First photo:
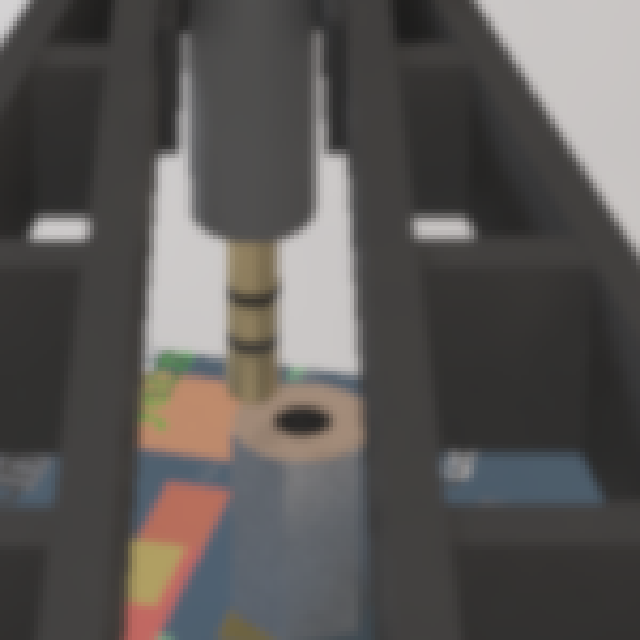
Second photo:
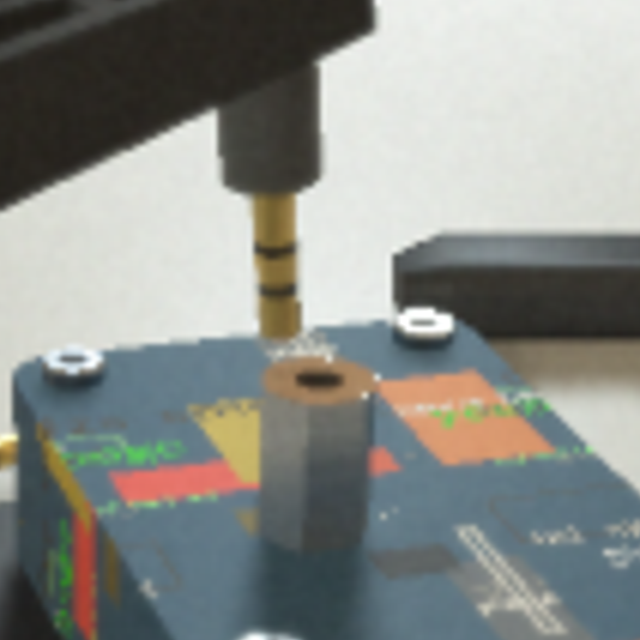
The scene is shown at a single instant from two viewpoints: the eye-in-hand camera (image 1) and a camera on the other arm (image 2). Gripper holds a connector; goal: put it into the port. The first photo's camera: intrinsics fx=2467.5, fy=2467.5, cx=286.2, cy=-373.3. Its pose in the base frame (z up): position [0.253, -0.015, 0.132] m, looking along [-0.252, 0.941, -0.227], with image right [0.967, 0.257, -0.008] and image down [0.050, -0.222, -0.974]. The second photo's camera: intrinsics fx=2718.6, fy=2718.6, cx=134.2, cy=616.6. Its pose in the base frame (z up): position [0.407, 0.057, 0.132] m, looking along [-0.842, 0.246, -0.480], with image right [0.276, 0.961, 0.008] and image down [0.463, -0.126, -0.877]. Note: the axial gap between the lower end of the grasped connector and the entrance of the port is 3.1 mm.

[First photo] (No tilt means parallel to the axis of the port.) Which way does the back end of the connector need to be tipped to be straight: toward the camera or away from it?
The back end needs to be tipped away from the camera.

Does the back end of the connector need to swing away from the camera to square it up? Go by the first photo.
Yes

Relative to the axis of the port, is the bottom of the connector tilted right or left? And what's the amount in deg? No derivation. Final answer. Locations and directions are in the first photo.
1° left

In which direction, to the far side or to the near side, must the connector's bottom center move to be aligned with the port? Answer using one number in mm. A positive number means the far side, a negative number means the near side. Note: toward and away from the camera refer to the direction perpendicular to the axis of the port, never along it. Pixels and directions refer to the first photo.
2

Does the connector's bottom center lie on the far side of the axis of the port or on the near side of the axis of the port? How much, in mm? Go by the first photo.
2 mm to the near side
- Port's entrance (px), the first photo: (302, 421)
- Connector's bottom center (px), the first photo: (253, 393)
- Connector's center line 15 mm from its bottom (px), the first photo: (253, 194)
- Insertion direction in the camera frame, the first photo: [0.01, 0.97, 0.23]
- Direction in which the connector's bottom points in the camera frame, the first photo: [0.00, 0.94, 0.33]
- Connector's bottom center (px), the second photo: (280, 335)
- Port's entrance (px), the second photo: (319, 380)
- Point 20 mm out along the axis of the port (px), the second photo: (329, 144)
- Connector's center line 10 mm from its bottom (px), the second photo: (274, 222)
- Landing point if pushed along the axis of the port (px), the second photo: (279, 370)
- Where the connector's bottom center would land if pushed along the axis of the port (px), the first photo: (253, 436)
